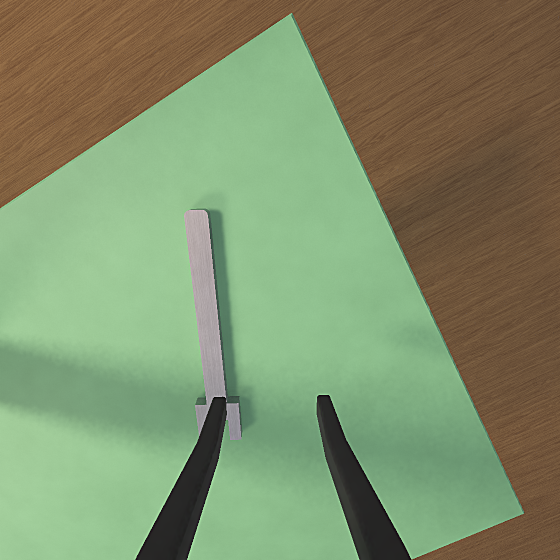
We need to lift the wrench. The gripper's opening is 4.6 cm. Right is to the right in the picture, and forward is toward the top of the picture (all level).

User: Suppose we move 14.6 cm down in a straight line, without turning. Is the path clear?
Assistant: No
